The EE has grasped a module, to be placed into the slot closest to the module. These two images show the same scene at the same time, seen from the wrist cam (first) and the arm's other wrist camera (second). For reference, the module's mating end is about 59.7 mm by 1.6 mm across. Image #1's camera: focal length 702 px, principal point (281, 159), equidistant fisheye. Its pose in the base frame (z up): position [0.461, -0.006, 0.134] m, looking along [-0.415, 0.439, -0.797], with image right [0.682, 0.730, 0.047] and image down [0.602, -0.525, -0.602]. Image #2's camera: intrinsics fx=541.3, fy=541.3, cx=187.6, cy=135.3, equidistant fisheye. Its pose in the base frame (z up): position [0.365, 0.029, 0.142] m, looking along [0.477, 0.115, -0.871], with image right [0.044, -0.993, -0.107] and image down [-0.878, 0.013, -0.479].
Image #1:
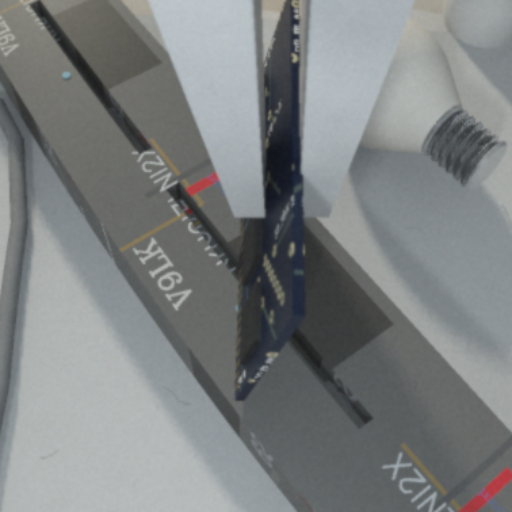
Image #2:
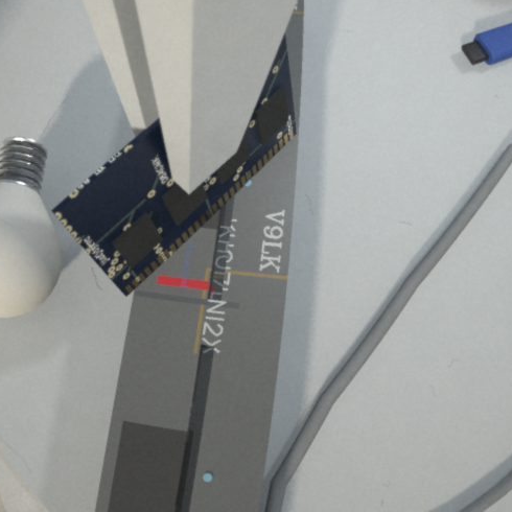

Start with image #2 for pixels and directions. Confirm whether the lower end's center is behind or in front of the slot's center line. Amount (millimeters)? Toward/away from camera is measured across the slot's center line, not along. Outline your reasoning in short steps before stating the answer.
Image #2: lower end at (214, 210), slot at (230, 181)
Image #1: lower end at (243, 248), slot at (260, 296)
Let g be the gap along the axis, d the offset away from image #2's camera, and s the offset to the right in image #2
s ≈ -4.7 mm
In image #2 it looks -6.8 mm out along the axis: 0.41 g + 0.91 d + 0.04 s = -6.8
In image #1 it looks 8.9 mm out along the axis: 0.44 g - 0.55 d - 0.71 s = 8.9
Solving: g = 2.3 mm, d = -8.3 mm
So: in front, 8.3 mm
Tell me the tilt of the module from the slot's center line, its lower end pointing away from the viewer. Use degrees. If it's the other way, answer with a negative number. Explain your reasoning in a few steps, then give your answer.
Lower end at (214, 210)
10 mm back along its center line: (206, 189)
If it were straight, that would be at (211, 195)
The difference has a component of 6.7 px away from the viewer
At about 4.03 px/mm, that's 6.7 / 4.03 = 1.7 mm
Its upper end leans asin(1.7 / 10) = 10° that way, so its lower end points toward the viewer
So: -10
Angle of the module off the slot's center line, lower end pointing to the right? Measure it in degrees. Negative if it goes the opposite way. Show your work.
Lower end at (214, 210)
10 mm back along its center line: (206, 189)
If it were straight, that would be at (211, 195)
The difference has a component of 4.3 px to the left
At about 4.39 px/mm, that's 4.3 / 4.39 = 1.0 mm
Its upper end leans asin(1.0 / 10) = 6° that way, so its lower end points to the right
So: 6
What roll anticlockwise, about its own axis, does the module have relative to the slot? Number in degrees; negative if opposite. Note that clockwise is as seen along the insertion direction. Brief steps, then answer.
Across its lower end, its midline runs from (127, 292) to (292, 135)
Matched to the slot, that would run from (195, 323) to (229, 117)
So it's rolled about 37° clockwise
So: -37
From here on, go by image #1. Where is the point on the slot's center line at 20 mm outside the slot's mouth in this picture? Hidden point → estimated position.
(263, 242)
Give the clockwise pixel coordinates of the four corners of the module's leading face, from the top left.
(244, 127), (251, 128), (243, 396), (234, 395)
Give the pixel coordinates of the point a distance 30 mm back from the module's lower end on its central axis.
(280, 158)
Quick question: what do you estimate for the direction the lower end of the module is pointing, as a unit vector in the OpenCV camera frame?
[-0.24, 0.56, 0.79]
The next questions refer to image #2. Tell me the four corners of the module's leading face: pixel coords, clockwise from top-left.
(125, 290), (289, 133), (294, 136), (129, 294)
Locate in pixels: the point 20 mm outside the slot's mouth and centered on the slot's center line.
(226, 144)
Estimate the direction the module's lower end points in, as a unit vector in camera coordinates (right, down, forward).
[0.22, 0.60, 0.77]
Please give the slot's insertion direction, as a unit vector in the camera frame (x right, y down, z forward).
[0.11, 0.48, 0.87]
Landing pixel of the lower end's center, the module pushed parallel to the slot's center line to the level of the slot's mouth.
(215, 213)
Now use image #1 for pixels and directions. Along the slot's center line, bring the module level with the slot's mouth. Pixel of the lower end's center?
(243, 254)
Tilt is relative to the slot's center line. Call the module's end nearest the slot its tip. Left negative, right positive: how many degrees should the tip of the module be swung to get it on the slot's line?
11°
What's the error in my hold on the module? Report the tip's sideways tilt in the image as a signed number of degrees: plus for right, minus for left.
-11°
